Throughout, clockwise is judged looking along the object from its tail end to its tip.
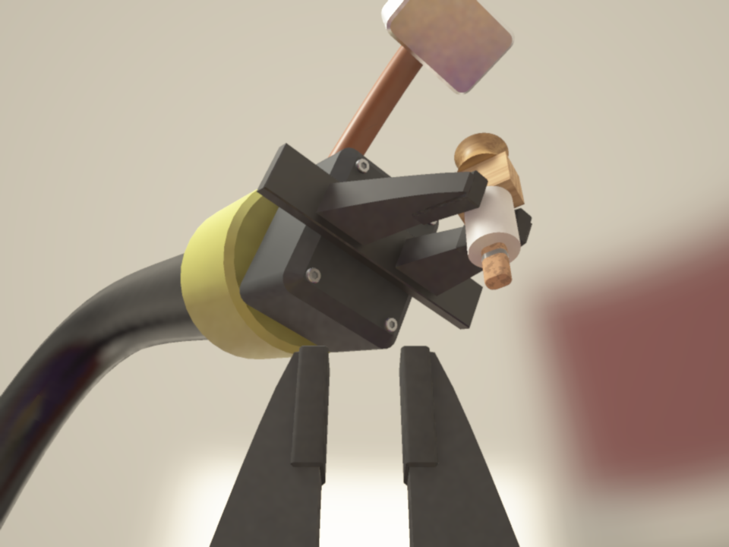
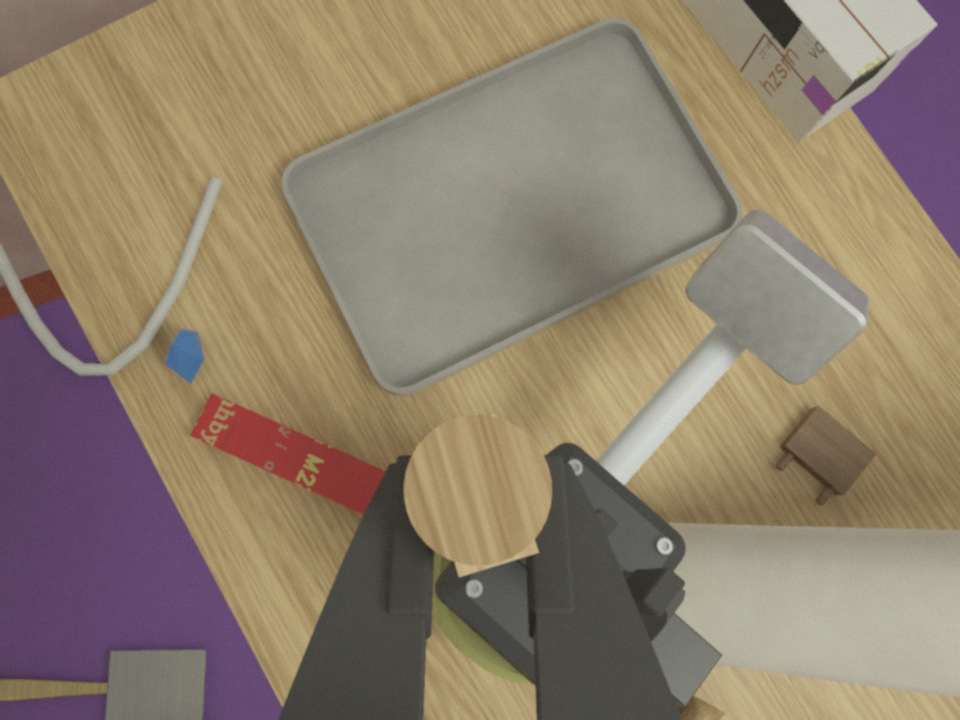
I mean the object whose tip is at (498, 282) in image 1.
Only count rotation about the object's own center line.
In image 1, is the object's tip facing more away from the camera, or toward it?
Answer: toward
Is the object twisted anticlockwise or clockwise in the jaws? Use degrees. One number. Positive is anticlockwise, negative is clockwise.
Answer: 17
